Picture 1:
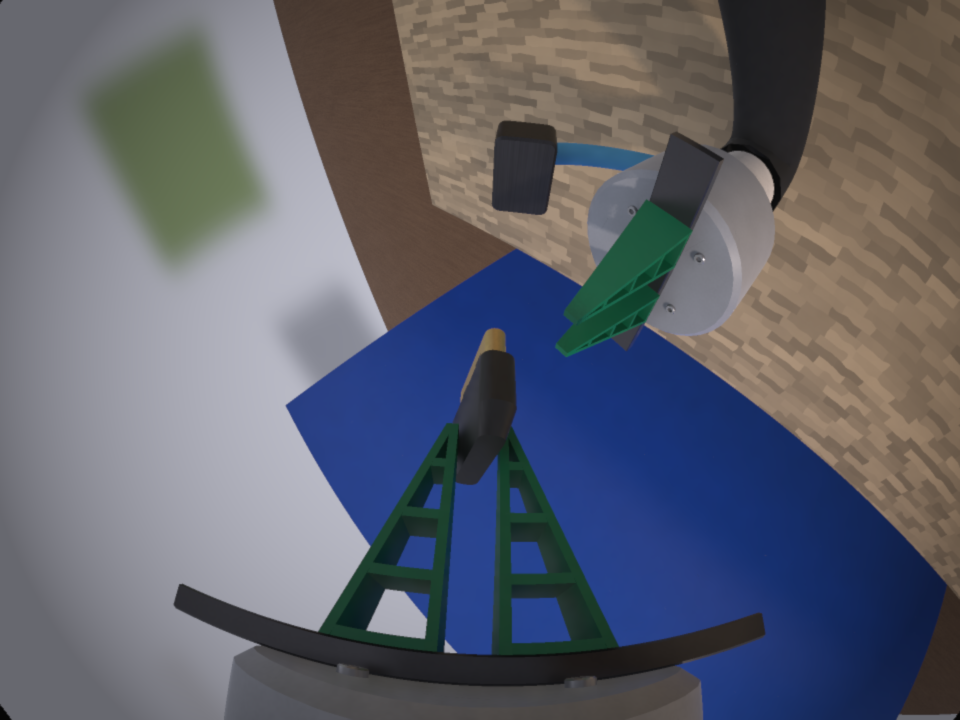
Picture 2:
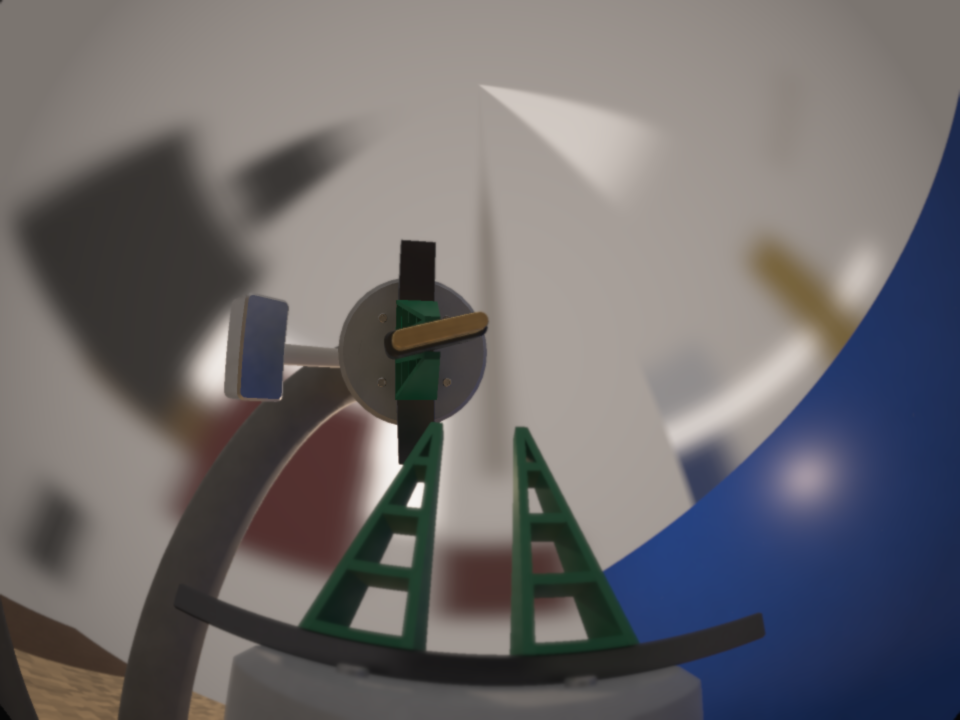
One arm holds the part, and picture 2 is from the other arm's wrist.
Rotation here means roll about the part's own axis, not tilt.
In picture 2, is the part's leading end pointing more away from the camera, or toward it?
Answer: toward
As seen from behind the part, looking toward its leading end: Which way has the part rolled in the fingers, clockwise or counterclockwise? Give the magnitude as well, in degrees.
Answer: clockwise, 14°
